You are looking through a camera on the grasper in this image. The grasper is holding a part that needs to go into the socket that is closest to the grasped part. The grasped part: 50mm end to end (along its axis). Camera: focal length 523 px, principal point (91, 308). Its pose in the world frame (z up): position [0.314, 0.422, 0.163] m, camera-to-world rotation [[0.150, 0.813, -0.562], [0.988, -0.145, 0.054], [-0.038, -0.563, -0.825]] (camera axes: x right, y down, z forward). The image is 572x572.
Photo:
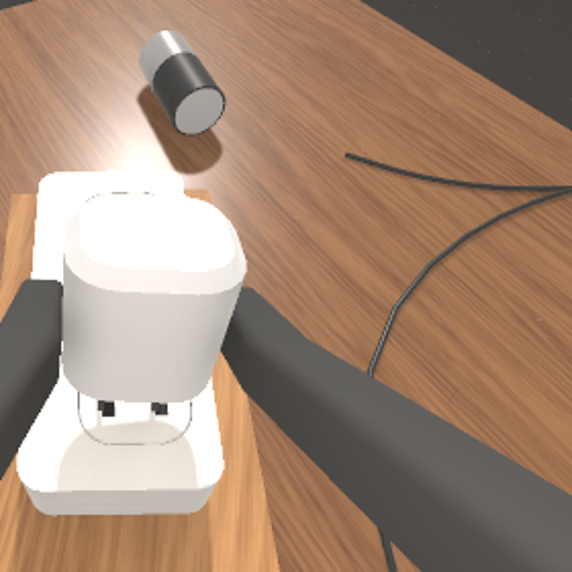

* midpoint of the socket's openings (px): (134, 400)
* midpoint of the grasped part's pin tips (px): (126, 401)
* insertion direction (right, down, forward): [0.04, 0.56, 0.83]
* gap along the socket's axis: 3 mm
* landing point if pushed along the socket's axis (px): (126, 406)
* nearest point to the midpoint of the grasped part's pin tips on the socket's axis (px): (134, 395)

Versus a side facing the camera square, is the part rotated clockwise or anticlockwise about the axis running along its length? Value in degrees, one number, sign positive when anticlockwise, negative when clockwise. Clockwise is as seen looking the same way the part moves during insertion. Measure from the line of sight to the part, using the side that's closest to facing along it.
10.6

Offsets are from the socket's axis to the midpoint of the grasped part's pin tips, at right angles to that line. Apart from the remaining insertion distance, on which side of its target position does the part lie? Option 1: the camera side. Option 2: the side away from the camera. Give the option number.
1

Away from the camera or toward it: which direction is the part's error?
Toward the camera.

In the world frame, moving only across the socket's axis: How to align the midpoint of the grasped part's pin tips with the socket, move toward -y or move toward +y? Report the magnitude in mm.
2 mm +y

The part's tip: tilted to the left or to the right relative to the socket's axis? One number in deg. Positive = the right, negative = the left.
-4.0

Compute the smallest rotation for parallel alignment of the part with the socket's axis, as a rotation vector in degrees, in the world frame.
[7, 11, 0]

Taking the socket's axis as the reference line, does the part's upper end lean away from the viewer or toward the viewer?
away

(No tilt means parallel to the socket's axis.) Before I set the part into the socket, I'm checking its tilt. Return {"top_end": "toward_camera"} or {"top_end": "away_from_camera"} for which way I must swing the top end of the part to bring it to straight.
{"top_end": "toward_camera"}

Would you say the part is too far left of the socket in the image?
Yes
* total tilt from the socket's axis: 12.8°
